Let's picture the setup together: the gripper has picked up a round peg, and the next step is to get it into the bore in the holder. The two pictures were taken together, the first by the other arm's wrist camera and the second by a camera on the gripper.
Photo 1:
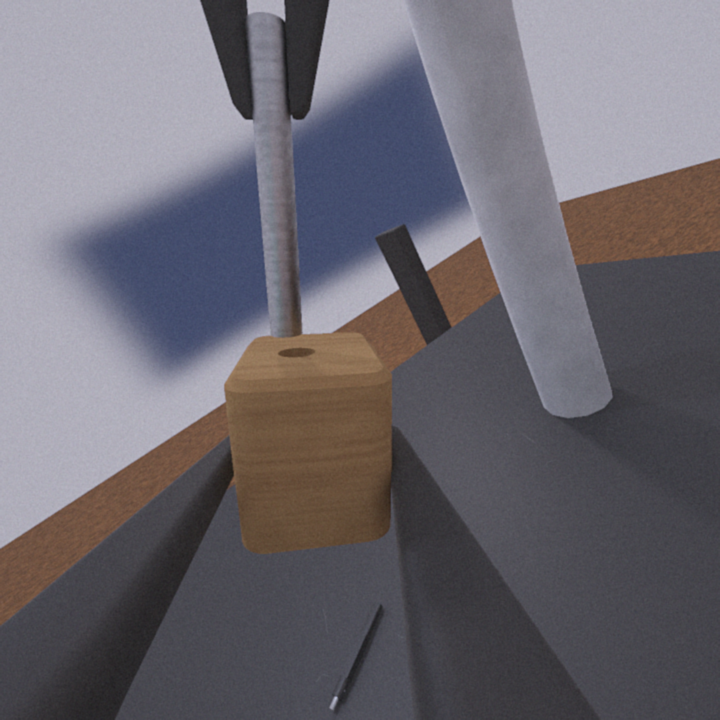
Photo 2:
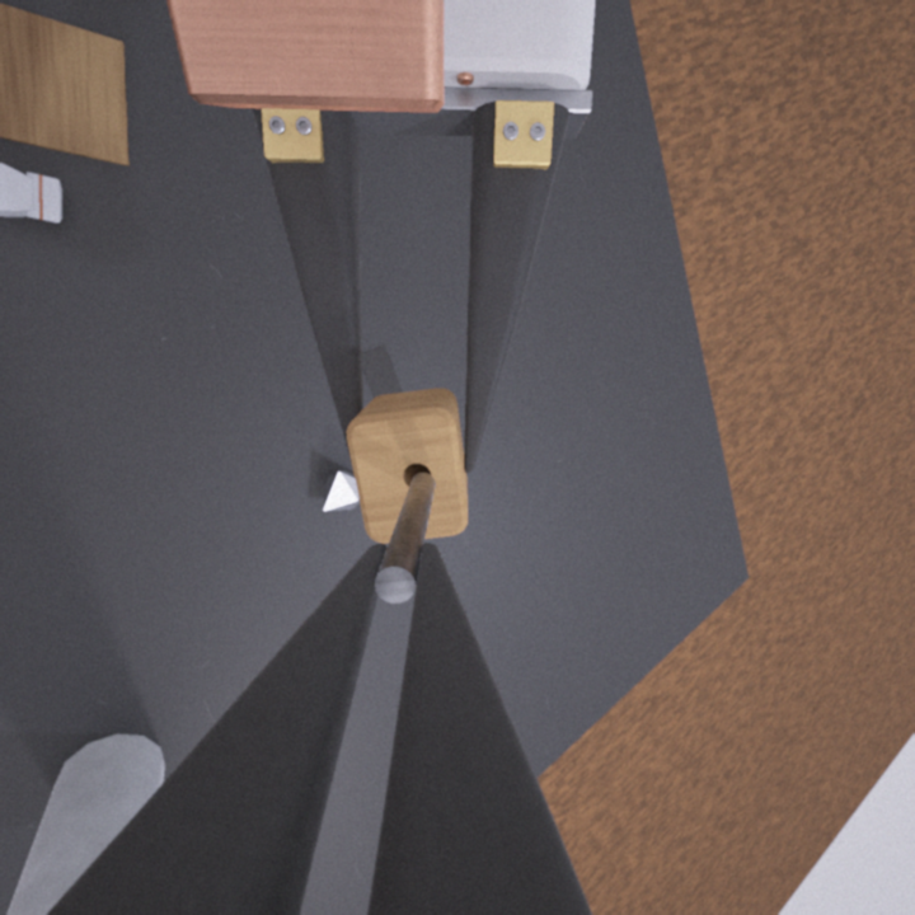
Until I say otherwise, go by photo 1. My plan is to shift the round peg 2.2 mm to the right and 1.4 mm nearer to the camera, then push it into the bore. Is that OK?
No. Tilt the round peg's tail end 2.8° further from the camera, pivoting on its leading end. Then make that move, and guide it straight in.
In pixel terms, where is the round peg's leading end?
(286, 333)
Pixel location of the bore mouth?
(296, 352)
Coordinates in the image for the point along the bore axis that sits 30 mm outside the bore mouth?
(289, 227)
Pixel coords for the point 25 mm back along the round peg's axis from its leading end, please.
(279, 228)
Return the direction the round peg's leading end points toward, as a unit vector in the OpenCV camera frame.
[0.00, 0.95, 0.32]
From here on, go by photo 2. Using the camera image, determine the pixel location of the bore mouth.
(417, 476)
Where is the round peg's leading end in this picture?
(423, 484)
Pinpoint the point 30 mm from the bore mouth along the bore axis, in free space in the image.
(407, 513)
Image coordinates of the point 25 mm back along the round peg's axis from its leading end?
(415, 512)
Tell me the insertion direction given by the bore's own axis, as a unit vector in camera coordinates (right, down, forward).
[0.00, -0.30, 0.95]
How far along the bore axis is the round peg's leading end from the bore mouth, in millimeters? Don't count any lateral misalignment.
4.7 mm
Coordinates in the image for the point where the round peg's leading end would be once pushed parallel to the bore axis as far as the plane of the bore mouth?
(424, 479)
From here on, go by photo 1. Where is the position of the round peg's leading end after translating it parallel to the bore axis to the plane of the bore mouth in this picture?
(288, 351)
